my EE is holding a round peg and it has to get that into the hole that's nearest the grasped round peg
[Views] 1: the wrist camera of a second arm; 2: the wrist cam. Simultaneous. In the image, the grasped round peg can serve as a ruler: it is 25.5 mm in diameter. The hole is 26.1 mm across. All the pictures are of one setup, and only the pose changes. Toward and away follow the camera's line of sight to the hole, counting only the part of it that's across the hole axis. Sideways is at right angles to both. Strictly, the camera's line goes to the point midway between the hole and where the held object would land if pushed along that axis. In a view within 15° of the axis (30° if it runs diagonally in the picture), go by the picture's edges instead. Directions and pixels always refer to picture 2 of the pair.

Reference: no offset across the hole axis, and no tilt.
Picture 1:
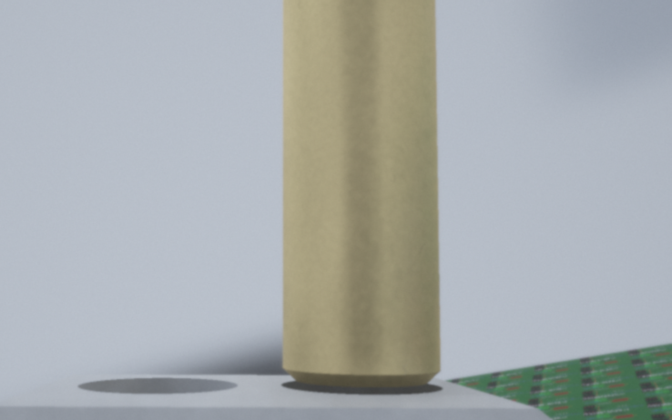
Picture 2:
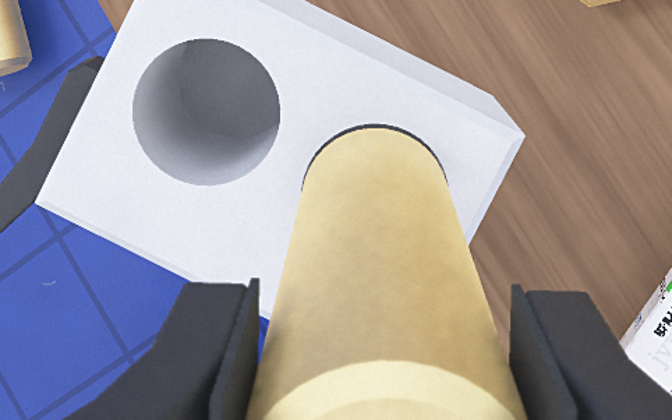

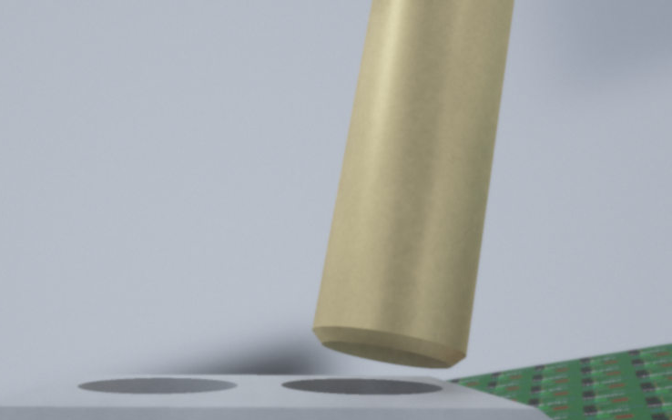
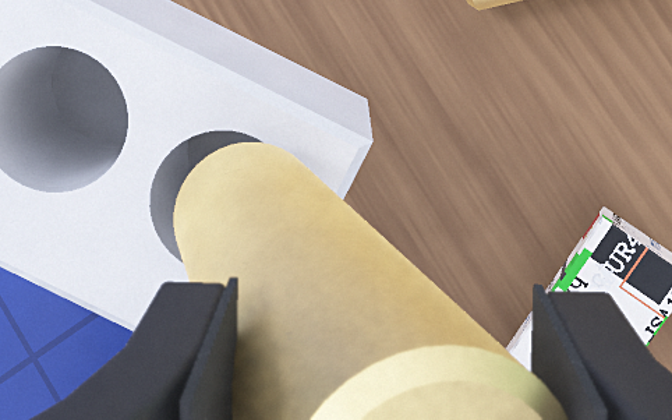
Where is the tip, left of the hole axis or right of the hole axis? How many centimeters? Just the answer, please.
0.5 cm right

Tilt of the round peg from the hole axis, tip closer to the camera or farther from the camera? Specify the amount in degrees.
7.0 degrees farther

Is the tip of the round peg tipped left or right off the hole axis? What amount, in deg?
11.9 degrees left

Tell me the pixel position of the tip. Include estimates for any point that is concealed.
(247, 213)

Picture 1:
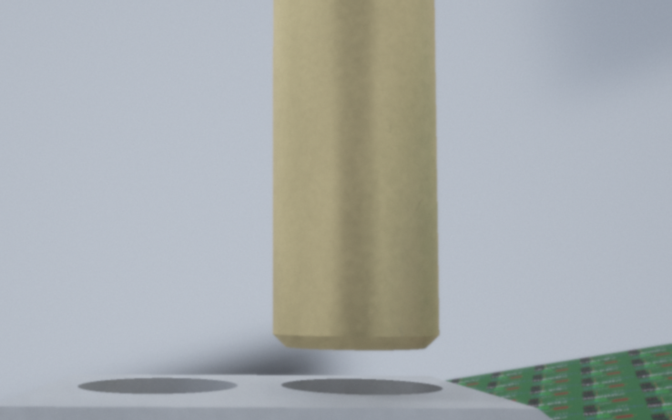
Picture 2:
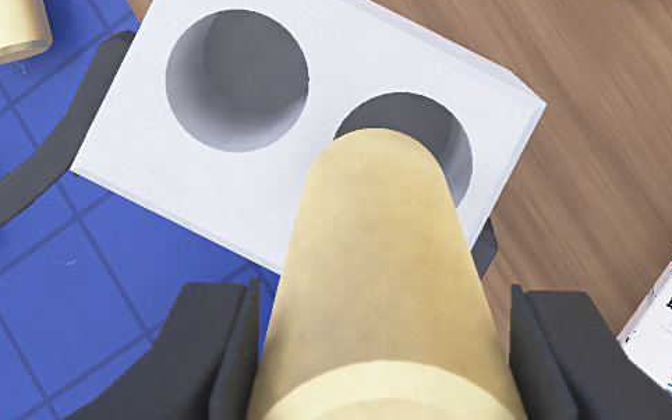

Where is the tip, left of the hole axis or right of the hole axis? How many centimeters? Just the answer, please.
0.5 cm left

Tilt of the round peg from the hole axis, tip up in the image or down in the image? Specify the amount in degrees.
0.0 degrees

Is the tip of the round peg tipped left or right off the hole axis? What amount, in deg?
0.0 degrees

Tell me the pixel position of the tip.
(375, 198)
